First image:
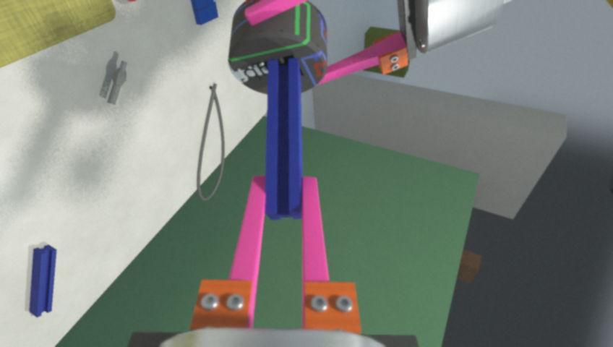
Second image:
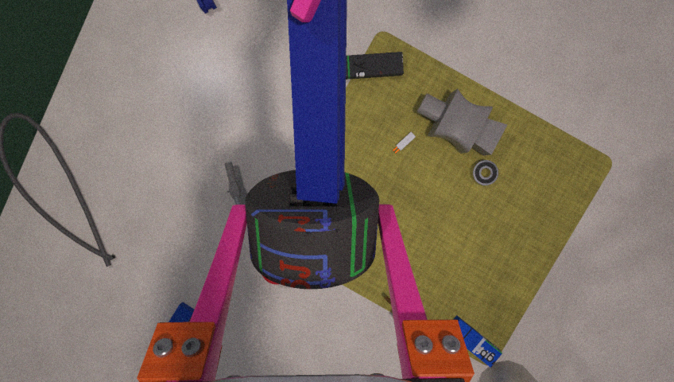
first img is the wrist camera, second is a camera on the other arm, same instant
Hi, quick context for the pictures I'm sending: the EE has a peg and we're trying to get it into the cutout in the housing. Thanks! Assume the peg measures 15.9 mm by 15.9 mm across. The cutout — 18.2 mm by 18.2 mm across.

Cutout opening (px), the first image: (283, 69)
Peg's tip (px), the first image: (285, 68)
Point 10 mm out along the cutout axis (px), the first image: (282, 83)
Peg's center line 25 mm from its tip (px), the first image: (284, 107)
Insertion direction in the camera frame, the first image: [0.02, -0.93, 0.36]
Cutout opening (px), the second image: (313, 195)
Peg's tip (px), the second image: (321, 192)
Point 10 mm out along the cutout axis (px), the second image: (312, 173)
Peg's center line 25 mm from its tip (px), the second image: (320, 133)
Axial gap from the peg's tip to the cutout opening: 2.8 mm
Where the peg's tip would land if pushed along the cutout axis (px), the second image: (321, 198)
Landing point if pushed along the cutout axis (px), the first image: (285, 64)
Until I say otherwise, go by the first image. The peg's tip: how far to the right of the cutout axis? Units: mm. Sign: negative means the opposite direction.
1.0
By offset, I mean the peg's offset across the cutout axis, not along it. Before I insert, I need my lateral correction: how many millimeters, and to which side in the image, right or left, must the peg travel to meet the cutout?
1.0 mm, left
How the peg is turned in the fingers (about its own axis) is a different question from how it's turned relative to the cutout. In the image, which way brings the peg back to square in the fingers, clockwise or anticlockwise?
clockwise
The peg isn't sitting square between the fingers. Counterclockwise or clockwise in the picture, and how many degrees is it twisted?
Counterclockwise, 7°
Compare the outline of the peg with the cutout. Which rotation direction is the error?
Clockwise
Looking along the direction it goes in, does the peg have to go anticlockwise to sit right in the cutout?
Yes
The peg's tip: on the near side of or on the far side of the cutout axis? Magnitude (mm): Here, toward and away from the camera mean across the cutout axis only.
4.3 mm to the near side
